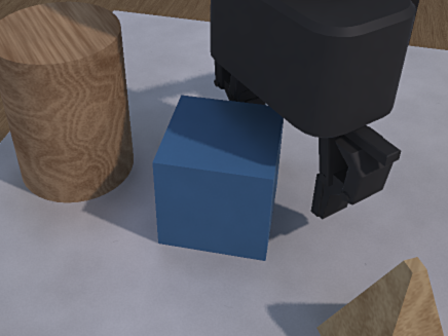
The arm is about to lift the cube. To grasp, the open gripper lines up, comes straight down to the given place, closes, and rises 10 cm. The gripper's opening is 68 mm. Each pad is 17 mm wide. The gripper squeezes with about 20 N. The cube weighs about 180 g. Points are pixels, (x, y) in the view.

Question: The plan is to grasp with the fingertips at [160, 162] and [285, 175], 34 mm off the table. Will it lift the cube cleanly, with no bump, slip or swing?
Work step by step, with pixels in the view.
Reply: Way in: clear.
The fingers overlap it by 25 mm from their tips.
Width at the pads: 58 mm
Once gripped, the pads press on it head-on.
Weight: about 180 g
Center of mass: [221, 175], 0 mm horizontally from the middle of where it's gripped
The pads can hold that.
Answer: Yes.
